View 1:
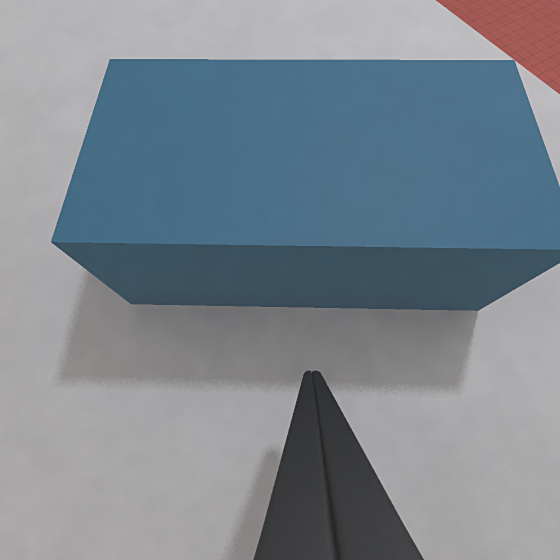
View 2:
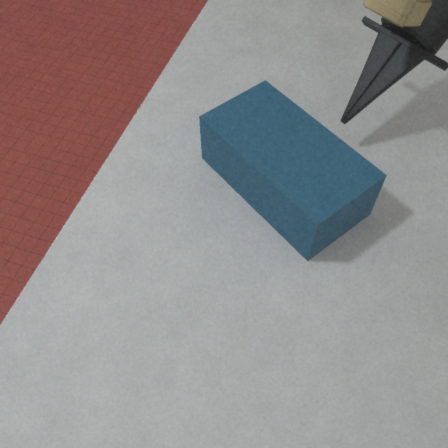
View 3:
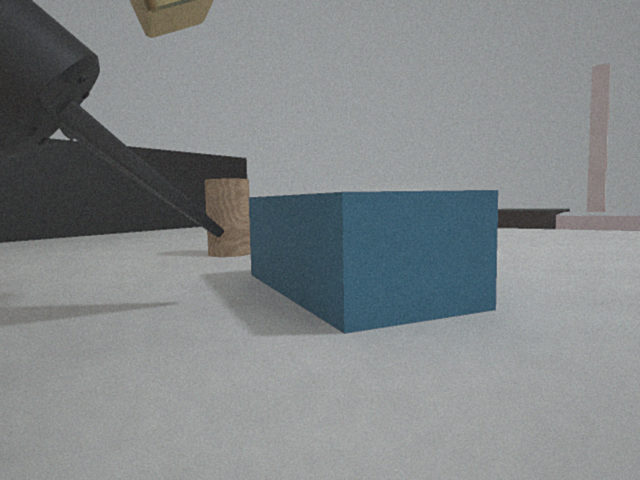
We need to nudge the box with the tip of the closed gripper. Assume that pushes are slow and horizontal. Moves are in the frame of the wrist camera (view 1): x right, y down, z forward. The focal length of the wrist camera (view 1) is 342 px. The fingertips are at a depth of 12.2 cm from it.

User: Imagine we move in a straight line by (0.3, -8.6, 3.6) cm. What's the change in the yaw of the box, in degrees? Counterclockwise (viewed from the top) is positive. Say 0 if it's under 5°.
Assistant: 0

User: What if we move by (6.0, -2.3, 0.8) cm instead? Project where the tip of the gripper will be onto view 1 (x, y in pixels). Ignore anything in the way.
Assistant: (466, 309)

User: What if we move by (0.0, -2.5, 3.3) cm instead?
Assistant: (304, 300)

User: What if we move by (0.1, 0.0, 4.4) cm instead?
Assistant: (304, 350)
